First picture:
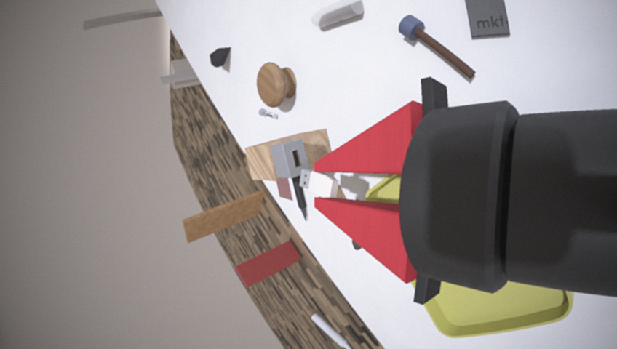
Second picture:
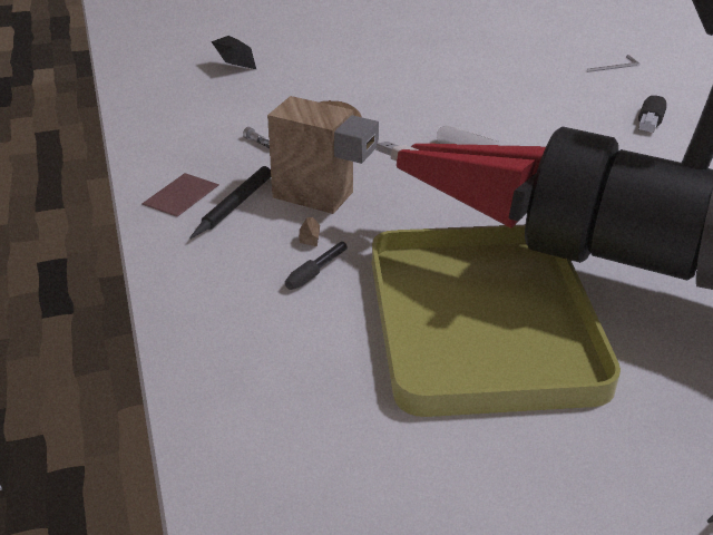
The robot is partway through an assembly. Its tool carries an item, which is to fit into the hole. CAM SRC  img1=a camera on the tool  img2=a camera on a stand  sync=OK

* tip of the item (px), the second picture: [381, 145]
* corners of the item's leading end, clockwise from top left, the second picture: [376, 143], [387, 141], [386, 147], [375, 150]
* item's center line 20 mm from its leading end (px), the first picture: [321, 184]
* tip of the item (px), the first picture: [302, 177]
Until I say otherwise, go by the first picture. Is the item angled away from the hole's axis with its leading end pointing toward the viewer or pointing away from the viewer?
toward
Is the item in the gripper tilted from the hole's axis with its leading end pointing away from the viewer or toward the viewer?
toward
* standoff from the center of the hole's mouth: 13.0 mm
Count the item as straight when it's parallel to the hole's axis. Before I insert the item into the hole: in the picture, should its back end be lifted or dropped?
Lifted
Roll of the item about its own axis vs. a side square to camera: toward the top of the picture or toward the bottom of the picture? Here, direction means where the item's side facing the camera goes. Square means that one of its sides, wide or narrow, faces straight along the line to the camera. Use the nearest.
down
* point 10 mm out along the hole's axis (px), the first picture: [304, 157]
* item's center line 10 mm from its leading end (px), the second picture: [394, 150]
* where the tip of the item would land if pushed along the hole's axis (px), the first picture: [292, 176]
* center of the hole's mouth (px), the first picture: [296, 158]
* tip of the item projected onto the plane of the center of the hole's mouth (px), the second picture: [362, 141]
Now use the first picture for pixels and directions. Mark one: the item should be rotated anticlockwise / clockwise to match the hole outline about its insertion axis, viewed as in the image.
anticlockwise
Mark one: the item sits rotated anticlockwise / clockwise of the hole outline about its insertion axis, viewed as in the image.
clockwise
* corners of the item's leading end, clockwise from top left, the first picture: [301, 169], [306, 169], [304, 185], [299, 185]
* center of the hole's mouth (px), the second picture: [370, 142]
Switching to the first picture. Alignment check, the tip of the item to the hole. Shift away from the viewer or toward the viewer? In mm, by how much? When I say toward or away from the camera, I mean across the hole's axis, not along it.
away, 3.4 mm
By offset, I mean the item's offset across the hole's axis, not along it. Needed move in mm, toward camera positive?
-3.4 mm
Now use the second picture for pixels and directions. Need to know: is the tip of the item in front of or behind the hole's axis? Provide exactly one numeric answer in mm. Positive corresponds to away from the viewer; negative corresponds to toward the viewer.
-14.2
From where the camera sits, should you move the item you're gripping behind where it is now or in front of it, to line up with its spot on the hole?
Behind
